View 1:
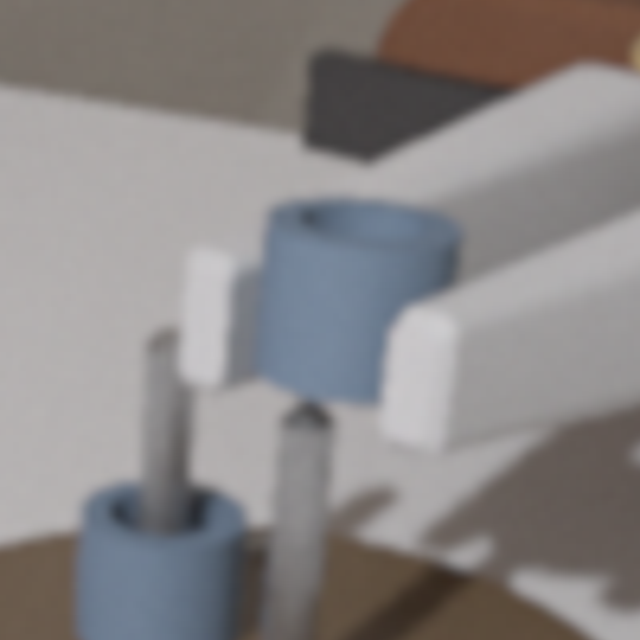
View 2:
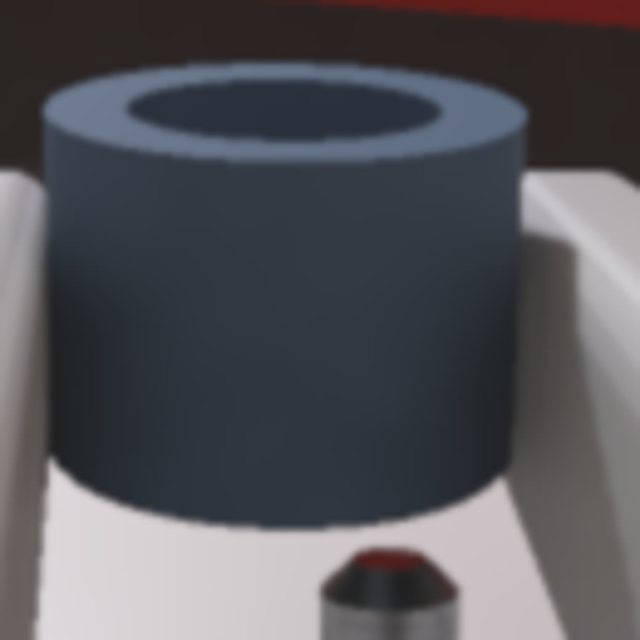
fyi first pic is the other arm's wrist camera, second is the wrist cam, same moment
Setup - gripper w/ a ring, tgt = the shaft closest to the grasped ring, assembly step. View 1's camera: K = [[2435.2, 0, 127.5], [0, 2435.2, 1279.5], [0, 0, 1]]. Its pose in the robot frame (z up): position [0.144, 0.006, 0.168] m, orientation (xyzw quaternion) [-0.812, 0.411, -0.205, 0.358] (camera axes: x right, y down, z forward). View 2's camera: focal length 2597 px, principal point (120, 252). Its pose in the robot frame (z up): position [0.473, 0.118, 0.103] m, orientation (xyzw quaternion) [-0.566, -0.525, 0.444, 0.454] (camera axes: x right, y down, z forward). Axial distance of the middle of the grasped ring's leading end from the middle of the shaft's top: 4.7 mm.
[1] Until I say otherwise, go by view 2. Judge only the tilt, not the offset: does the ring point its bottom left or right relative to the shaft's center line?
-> left
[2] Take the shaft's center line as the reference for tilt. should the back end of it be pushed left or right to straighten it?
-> left
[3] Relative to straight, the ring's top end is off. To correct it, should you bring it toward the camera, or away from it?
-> away
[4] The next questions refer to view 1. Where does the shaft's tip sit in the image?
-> (309, 406)
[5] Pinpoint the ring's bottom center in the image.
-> (347, 375)
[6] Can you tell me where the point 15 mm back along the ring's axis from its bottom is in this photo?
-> (364, 222)
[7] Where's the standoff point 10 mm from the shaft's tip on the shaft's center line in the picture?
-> (317, 311)
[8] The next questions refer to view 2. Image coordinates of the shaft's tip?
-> (389, 557)
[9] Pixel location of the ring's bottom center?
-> (278, 451)
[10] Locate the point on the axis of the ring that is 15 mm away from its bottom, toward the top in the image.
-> (284, 109)
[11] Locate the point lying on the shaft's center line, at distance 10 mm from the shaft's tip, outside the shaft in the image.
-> (388, 331)
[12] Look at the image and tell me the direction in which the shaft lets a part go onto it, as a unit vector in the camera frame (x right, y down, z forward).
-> [0.03, 0.98, 0.19]
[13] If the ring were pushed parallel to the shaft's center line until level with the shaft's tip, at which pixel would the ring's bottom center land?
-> (279, 556)
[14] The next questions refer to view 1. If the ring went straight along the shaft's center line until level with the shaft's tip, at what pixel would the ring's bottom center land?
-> (343, 420)
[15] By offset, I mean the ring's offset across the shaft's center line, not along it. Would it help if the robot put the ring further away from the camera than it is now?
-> Yes
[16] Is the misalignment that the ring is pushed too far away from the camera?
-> No
